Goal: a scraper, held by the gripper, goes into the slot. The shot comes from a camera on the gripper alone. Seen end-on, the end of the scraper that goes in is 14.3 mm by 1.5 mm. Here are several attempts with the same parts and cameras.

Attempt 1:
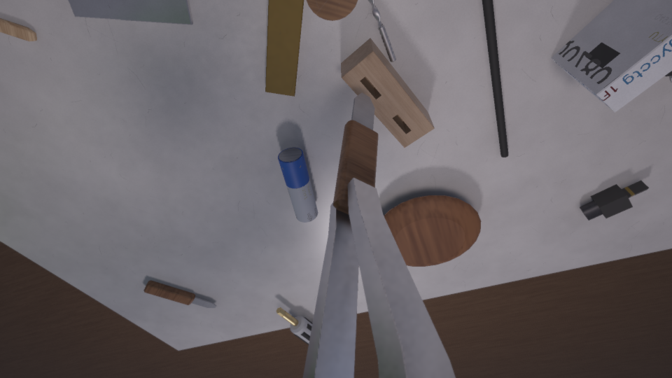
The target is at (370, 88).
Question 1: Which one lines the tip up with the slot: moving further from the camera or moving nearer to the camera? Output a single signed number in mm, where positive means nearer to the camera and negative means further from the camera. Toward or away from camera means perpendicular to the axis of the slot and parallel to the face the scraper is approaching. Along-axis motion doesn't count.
-3.0

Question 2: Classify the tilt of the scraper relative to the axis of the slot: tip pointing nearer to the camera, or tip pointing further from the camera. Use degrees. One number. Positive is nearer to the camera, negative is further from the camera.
10.6
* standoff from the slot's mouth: 14.1 mm

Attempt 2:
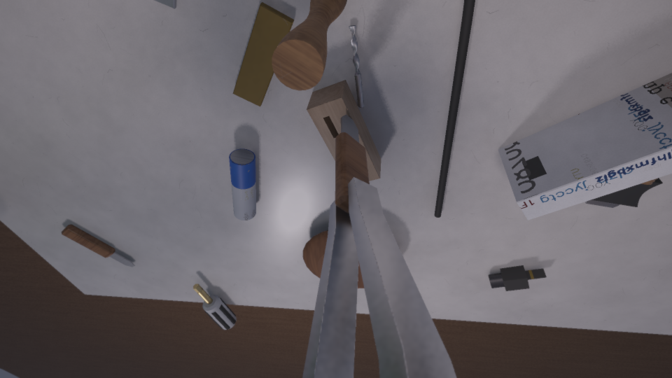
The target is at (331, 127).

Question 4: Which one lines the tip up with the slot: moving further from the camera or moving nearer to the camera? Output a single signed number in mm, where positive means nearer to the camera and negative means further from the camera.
-10.7

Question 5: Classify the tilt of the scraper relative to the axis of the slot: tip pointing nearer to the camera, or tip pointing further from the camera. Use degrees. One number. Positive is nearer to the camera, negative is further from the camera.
-3.5
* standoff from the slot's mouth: 0.4 mm

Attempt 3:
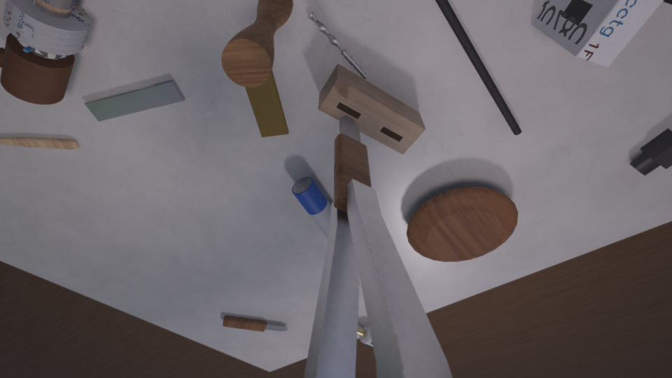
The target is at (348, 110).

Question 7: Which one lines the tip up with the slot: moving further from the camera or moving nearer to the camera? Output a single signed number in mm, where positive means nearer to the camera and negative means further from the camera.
0.0

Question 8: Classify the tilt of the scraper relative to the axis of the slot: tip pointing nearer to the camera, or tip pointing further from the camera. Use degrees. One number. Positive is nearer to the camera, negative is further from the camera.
0.0
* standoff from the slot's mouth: 8.9 mm

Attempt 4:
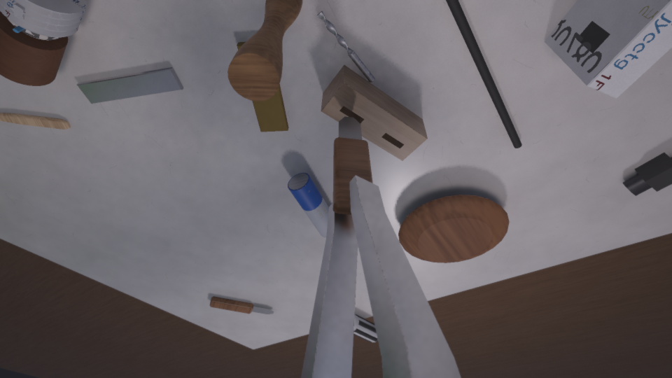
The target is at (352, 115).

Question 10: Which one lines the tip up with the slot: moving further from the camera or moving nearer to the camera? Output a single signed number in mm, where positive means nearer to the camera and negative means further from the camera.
-0.1

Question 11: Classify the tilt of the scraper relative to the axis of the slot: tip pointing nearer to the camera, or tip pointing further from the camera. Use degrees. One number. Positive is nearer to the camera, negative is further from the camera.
-3.8
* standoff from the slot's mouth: 2.9 mm

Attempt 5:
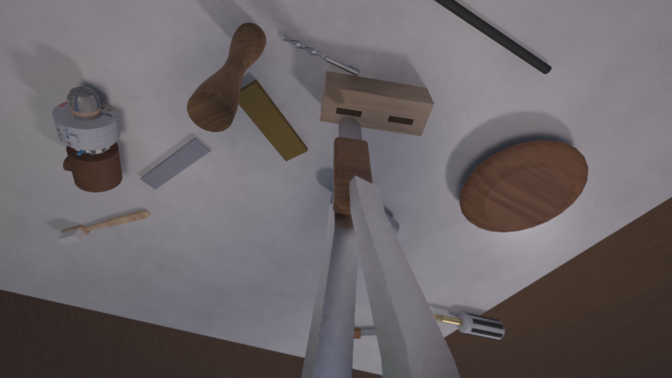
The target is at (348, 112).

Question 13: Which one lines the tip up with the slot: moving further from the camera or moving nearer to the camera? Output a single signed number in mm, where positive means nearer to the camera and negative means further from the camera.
-0.1

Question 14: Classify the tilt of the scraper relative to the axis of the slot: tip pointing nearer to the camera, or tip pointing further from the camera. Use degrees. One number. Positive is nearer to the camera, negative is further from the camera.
0.0
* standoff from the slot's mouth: 6.8 mm

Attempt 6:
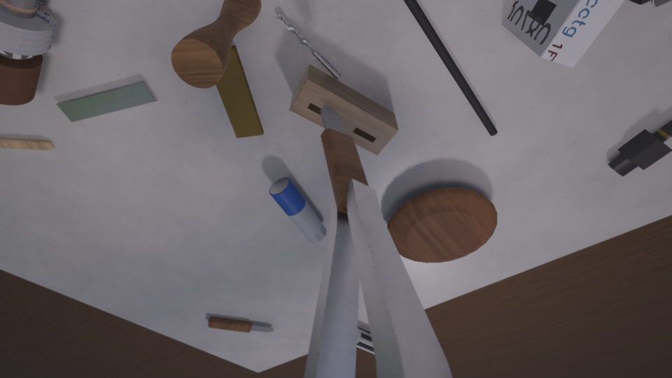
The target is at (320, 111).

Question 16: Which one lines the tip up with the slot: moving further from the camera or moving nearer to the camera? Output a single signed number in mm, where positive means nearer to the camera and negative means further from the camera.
-8.9

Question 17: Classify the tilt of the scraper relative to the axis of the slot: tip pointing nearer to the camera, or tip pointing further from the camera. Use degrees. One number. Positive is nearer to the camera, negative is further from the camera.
5.9
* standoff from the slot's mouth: 8.9 mm

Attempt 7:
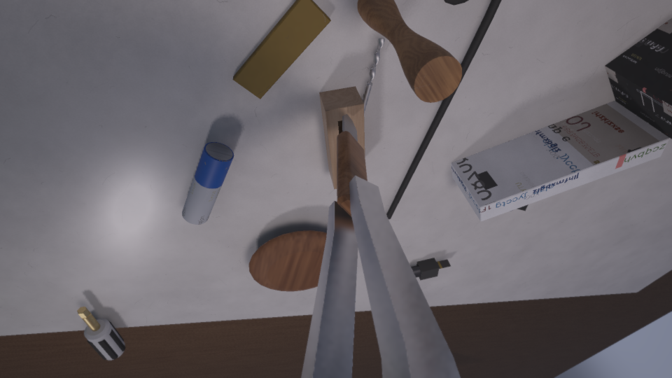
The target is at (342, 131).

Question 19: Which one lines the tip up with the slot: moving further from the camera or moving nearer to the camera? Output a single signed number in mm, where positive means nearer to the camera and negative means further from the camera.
-9.7

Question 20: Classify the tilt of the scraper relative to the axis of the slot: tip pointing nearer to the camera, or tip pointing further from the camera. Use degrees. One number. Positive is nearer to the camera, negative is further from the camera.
-6.6
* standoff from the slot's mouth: 1.6 mm

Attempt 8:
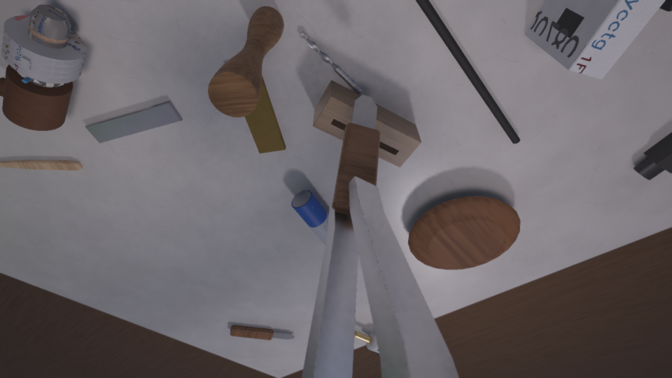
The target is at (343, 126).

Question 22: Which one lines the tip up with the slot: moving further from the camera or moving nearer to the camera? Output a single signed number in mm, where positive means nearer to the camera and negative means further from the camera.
-22.8

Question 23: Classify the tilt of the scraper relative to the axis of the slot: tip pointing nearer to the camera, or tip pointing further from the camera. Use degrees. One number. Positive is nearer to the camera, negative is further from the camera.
10.6
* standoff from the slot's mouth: 4.1 mm
